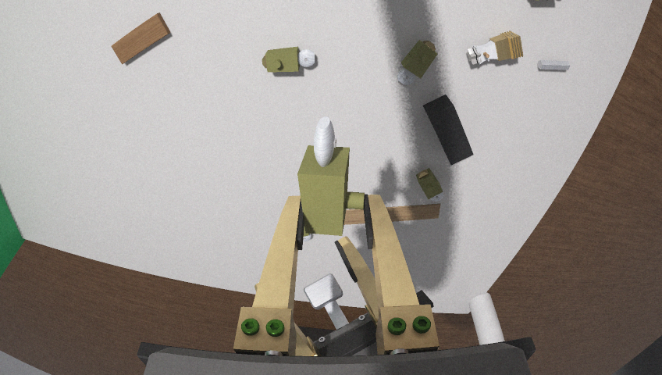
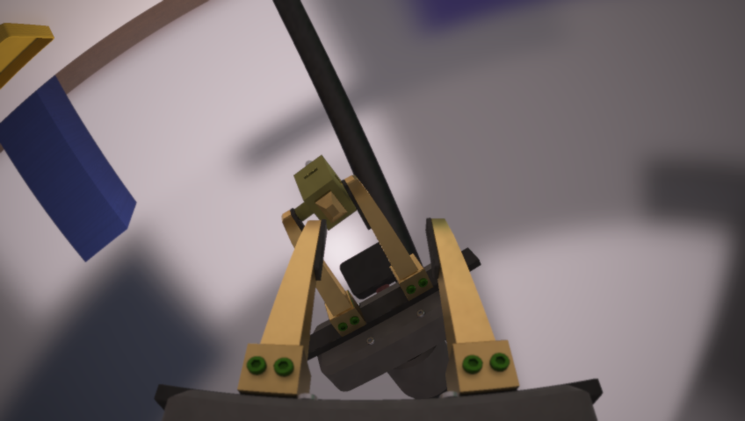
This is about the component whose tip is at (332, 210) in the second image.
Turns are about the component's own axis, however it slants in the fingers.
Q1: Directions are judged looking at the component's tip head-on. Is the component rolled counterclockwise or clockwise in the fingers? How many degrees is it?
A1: Counterclockwise, 8 degrees

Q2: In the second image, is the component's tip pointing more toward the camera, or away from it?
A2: Toward

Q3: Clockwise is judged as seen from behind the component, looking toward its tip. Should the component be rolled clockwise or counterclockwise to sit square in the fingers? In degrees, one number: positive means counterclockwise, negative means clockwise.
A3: 8
